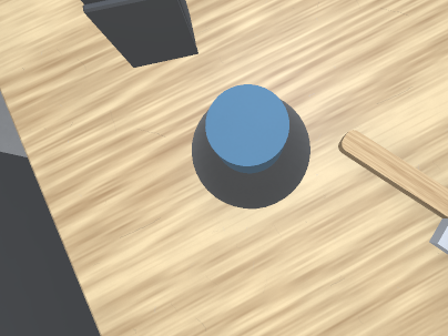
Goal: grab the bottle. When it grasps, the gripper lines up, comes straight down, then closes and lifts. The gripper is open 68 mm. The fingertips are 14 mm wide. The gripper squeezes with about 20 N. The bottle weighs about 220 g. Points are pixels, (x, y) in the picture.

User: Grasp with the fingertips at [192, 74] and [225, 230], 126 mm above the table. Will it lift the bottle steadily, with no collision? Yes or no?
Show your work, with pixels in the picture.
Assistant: Way in: clear.
The fingers overlap it by 31 mm from their tips.
They meet a corner or a slope.
That's too steep for friction to hold.
Answer: No
